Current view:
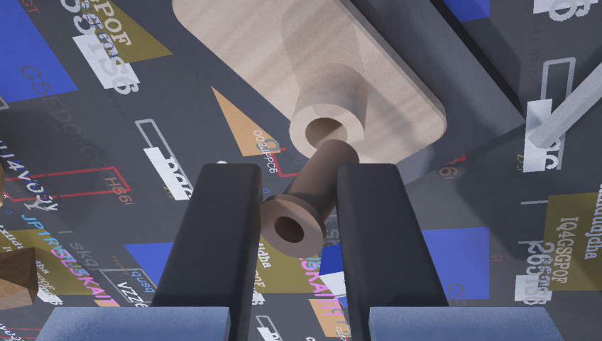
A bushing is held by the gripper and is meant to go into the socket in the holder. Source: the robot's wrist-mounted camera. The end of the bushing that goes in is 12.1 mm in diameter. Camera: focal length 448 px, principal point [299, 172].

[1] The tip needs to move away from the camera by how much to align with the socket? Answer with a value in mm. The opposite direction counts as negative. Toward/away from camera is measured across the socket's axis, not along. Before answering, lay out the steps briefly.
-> Tip at [338, 159], socket at [326, 134]
Gap along the axis ≈ 11.1 mm
Pushed straight in, it lands at [342, 133]
Its miss has a component of 4.0 px nearer to the camera
Scale that way ≈ 2.73 px/mm
Offset = 4.0 / 2.73 = 1.5 mm
So: 1.5

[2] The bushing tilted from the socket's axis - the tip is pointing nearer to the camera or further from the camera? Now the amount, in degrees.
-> further, 6°
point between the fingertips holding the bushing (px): [299, 187]
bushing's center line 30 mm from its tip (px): [289, 228]
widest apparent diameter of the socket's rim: 43 px
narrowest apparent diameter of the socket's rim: 33 px
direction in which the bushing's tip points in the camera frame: [0.42, -0.53, 0.74]
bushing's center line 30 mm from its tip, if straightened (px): [324, 248]
